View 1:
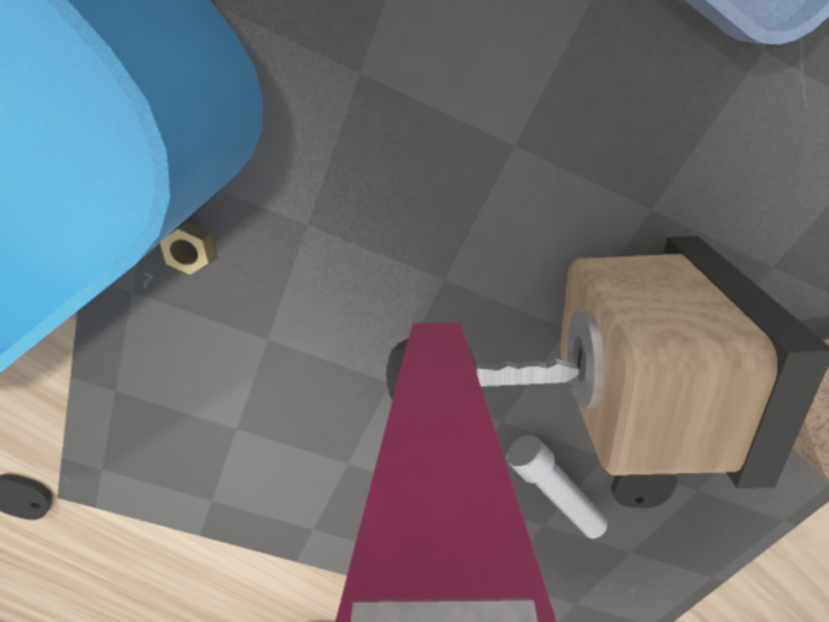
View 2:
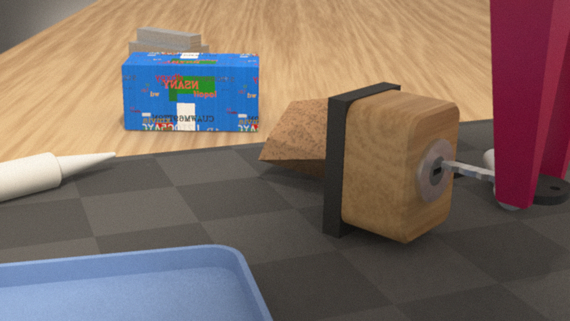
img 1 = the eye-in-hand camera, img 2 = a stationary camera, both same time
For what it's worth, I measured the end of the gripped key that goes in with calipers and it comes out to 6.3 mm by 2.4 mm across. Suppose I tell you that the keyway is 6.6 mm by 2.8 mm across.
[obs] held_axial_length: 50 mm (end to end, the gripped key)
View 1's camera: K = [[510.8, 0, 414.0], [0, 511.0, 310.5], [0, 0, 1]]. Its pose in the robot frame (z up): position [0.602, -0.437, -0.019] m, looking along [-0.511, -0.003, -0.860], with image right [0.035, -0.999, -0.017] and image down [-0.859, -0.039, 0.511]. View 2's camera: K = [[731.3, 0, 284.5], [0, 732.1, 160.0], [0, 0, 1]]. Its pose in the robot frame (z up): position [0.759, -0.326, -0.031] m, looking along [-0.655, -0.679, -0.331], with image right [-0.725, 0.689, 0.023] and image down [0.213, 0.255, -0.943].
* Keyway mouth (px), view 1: (579, 358)
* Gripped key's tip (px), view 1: (576, 369)
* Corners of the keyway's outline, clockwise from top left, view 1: (579, 345), (582, 351), (579, 371), (577, 365)
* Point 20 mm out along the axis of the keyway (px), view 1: (504, 361)
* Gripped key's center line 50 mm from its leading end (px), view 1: (388, 378)
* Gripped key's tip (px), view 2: (442, 164)
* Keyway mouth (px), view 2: (437, 171)
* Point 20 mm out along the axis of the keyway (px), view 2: (483, 183)
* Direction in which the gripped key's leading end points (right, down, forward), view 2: [-0.76, -0.23, 0.61]
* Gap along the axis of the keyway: 1 mm
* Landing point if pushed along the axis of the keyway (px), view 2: (439, 163)
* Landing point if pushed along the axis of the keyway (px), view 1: (582, 369)

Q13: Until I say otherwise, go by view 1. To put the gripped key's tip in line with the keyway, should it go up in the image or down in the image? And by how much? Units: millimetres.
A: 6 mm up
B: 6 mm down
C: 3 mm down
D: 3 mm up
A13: D

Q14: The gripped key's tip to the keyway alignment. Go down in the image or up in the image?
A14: Up

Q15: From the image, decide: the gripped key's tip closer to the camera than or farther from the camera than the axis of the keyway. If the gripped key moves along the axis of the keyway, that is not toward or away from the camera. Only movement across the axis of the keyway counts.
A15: Closer

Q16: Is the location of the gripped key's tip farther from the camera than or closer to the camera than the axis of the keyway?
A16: Closer
